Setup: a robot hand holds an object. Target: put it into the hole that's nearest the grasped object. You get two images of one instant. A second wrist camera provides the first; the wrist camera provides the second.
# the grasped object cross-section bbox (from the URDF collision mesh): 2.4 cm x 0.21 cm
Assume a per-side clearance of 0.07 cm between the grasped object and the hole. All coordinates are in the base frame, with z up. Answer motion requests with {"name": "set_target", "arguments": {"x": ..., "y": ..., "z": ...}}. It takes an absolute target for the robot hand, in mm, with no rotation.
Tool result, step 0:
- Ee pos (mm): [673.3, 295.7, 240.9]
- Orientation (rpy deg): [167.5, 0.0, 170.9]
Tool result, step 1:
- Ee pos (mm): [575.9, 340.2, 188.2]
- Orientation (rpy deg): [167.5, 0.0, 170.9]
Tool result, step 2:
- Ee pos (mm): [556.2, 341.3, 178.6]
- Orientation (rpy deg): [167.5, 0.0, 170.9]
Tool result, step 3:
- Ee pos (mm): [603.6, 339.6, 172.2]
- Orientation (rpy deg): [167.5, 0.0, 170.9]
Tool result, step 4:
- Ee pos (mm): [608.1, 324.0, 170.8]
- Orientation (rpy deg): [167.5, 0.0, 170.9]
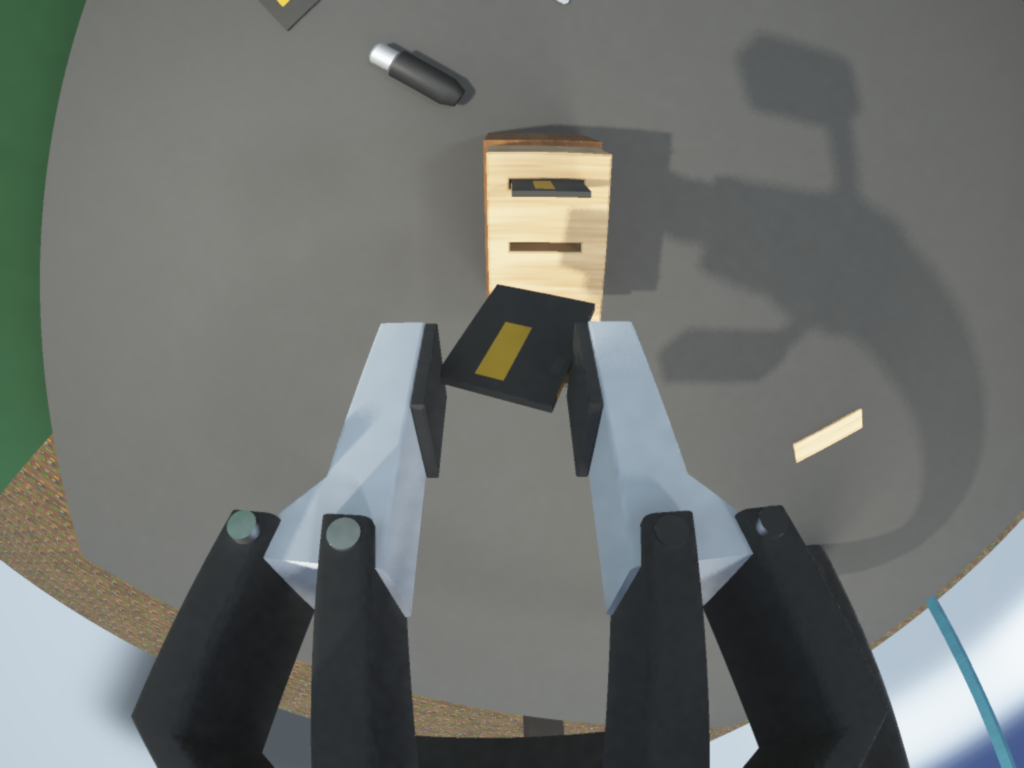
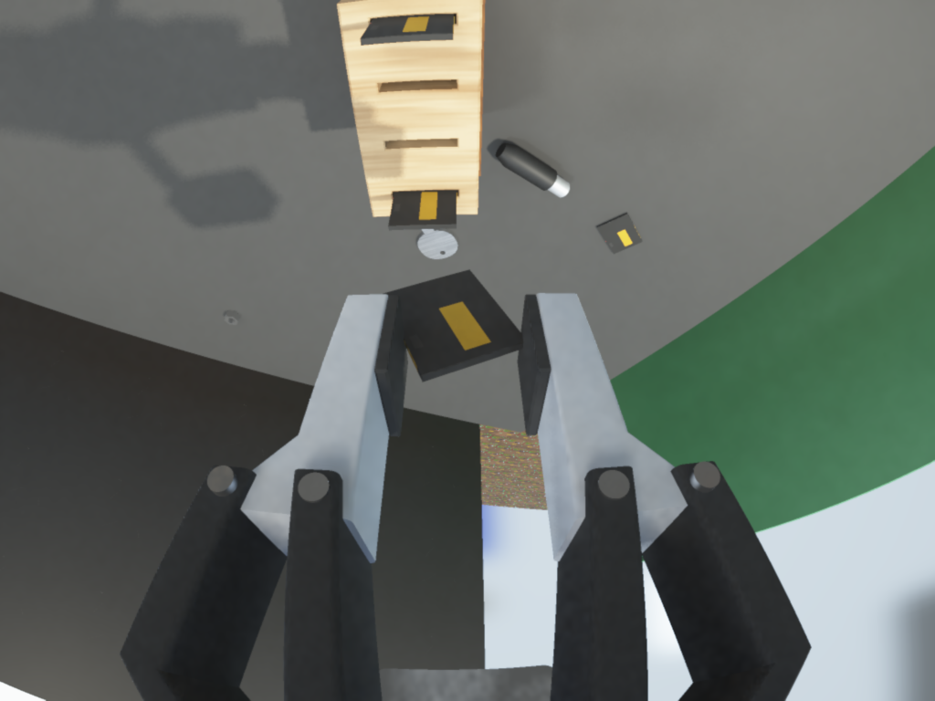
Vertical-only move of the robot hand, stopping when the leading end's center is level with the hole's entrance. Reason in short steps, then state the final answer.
Now at [608.1, 324.0, 170.8]
Move by [0.0, 0.0, -60.4]
x: 608.1 + 0.0 = 608.1
y: 324.0 + 0.0 = 324.0
z: 170.8 - 60.4 = 110.4
Answer: {"name": "set_target", "arguments": {"x": 608.1, "y": 324.0, "z": 110.4}}
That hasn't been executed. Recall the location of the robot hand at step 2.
[556.2, 341.3, 178.6]
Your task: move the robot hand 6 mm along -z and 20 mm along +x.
{"name": "set_target", "arguments": {"x": 628.1, "y": 324.0, "z": 164.8}}
